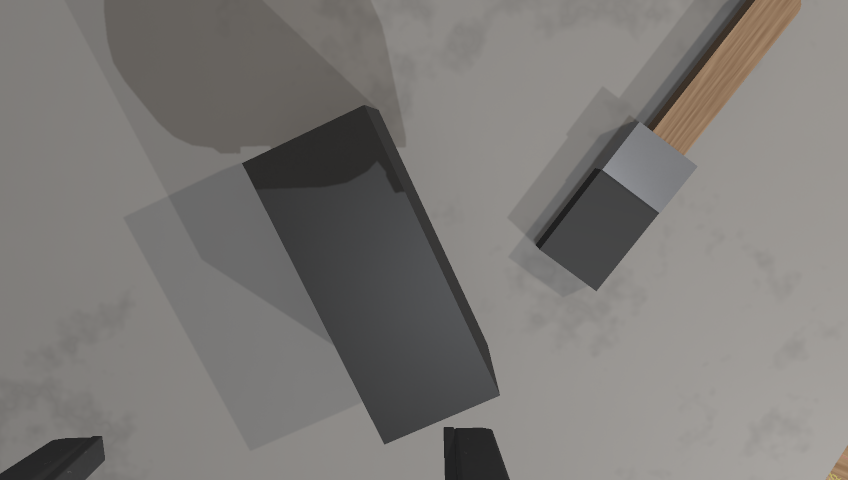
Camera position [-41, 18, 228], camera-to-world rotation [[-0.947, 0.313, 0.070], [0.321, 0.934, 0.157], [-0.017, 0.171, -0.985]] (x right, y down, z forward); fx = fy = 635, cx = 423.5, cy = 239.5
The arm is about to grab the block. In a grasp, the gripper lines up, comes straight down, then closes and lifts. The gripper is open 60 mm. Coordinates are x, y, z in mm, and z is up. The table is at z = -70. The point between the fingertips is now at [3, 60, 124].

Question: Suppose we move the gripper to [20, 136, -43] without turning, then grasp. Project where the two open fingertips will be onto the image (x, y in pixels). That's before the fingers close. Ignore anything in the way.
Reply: [325, 424] and [457, 421]

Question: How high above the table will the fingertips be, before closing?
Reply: 27 mm

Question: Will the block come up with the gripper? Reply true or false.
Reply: false
